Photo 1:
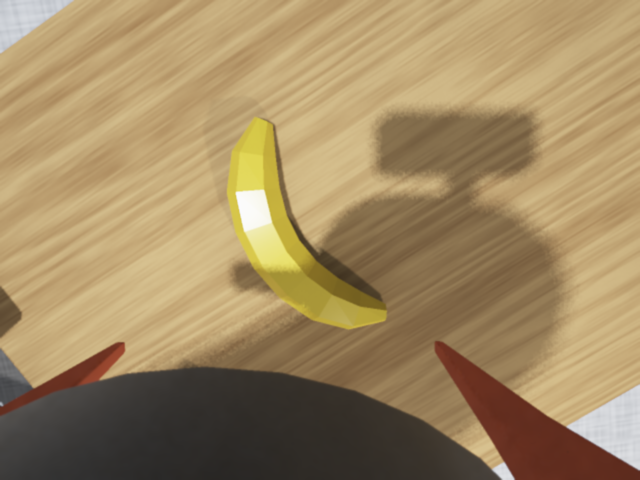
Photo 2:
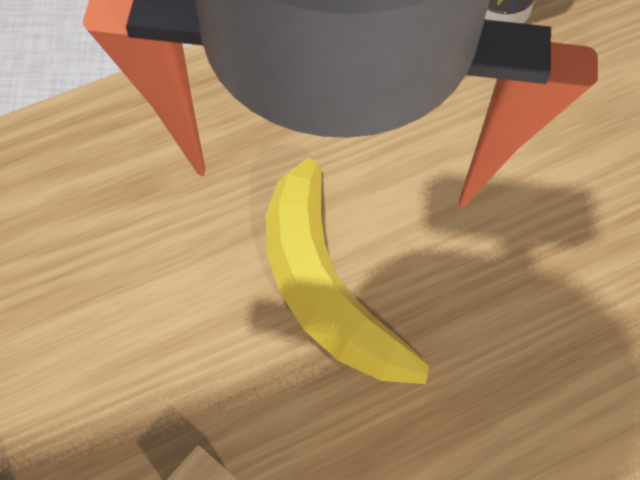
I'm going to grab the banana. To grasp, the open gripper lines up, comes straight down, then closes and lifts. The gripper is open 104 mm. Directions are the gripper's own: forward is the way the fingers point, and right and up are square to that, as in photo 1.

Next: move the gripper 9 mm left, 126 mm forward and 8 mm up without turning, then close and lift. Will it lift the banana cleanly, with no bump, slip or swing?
Yes.

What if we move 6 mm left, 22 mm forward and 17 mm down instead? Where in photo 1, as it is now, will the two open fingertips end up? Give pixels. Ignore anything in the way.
(136, 365) and (403, 364)

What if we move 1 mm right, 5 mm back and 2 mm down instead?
(122, 358) and (440, 357)

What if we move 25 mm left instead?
(49, 347) and (360, 346)

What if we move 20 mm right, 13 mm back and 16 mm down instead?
(176, 412) and (506, 410)
